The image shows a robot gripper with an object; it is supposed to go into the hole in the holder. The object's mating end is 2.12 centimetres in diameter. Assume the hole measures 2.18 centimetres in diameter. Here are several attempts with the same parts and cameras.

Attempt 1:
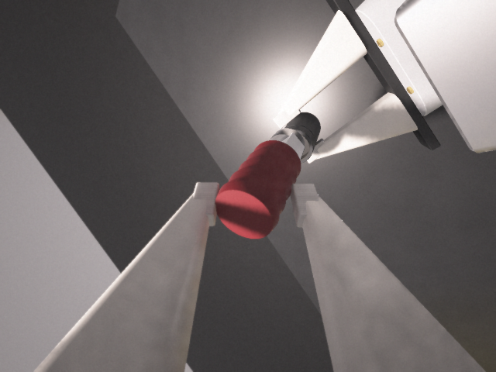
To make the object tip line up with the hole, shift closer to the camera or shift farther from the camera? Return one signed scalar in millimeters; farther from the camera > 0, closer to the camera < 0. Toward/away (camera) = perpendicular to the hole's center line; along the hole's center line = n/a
11.7
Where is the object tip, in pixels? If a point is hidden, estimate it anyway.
x=288, y=144
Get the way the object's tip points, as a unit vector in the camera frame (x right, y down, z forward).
[0.40, -0.56, 0.72]

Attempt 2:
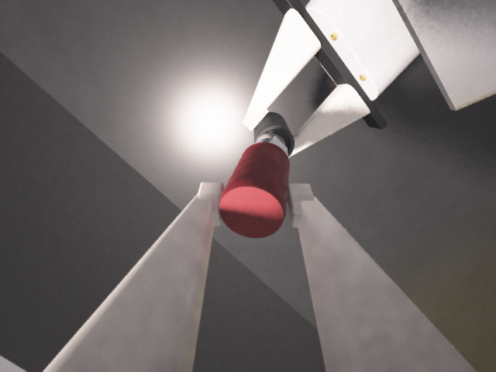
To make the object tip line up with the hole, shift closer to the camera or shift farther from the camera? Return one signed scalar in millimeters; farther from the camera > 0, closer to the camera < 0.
3.4
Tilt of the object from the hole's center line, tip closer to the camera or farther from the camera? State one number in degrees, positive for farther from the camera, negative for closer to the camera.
3.4
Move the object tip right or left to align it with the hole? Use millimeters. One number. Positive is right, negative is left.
3.6
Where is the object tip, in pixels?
x=269, y=148
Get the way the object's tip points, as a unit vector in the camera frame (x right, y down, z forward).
[0.19, -0.52, 0.83]

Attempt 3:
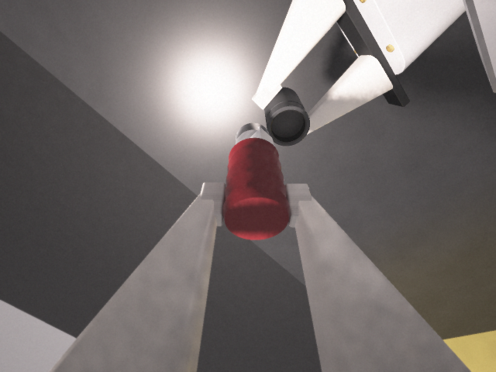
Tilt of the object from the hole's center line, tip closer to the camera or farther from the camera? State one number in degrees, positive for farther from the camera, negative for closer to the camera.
-0.2
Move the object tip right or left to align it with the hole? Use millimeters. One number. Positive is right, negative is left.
23.2
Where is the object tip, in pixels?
x=252, y=138
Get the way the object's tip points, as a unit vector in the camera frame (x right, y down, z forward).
[-0.01, -0.65, 0.76]

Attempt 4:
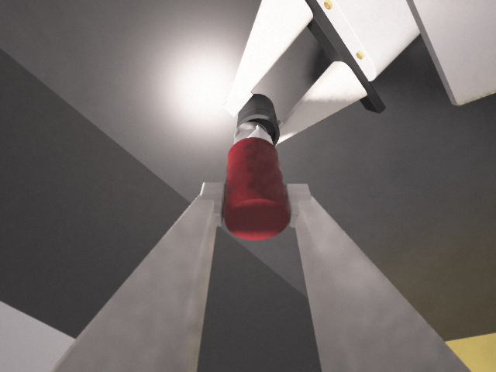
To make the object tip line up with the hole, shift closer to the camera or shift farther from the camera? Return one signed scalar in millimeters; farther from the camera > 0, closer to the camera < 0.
0.4
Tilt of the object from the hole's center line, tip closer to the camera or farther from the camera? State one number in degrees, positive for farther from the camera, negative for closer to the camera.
-1.3
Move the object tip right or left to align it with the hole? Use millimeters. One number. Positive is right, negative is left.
4.3
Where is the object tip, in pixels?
x=251, y=136
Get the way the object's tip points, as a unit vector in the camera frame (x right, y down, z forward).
[-0.02, -0.67, 0.75]
